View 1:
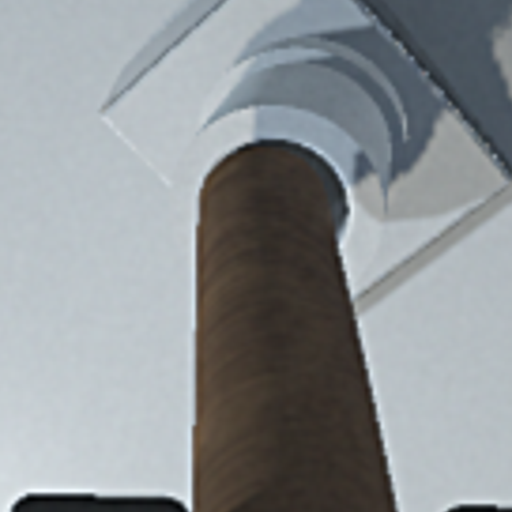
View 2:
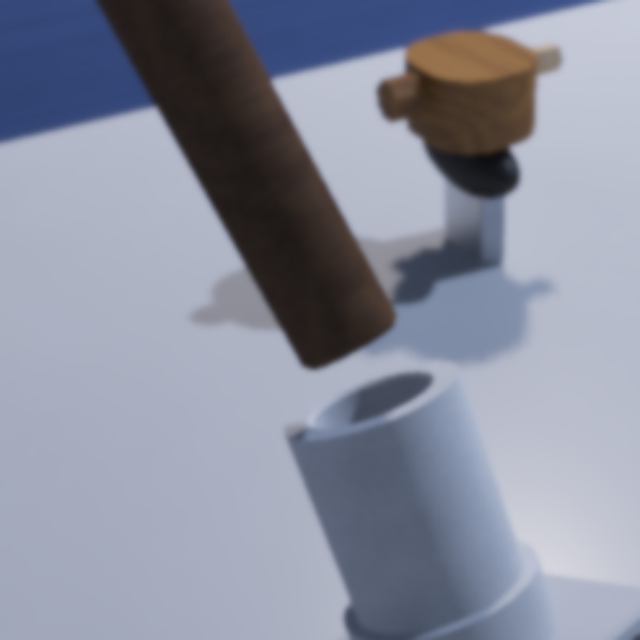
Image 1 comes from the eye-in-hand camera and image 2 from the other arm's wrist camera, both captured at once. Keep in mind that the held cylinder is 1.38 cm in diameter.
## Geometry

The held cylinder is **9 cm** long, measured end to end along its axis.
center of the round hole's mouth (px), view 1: [275, 210]
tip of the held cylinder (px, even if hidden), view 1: [262, 205]
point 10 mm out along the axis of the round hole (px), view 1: [264, 237]
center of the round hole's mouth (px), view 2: [370, 399]
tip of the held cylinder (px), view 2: [353, 347]
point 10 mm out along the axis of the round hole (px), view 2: [344, 328]
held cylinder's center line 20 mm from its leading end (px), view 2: [274, 205]
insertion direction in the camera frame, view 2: [0.33, 0.88, 0.34]
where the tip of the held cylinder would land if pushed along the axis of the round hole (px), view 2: [373, 404]
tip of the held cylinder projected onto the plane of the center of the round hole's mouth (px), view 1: [271, 185]

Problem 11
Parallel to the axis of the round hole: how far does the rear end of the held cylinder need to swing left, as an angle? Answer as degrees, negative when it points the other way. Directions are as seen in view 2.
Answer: -9

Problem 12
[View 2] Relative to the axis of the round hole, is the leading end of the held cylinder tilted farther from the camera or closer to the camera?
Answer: closer

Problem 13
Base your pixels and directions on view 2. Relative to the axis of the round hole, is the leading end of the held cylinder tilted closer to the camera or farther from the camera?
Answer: closer

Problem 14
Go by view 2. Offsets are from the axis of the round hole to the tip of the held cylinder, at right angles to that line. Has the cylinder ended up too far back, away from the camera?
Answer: No

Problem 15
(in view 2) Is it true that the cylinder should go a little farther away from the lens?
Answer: Yes

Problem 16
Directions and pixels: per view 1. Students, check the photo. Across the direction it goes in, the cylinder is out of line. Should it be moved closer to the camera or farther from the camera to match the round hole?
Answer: Farther

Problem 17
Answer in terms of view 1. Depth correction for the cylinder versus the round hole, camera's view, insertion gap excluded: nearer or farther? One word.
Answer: farther

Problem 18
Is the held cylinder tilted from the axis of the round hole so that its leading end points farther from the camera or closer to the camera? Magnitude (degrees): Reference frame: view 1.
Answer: 1° closer
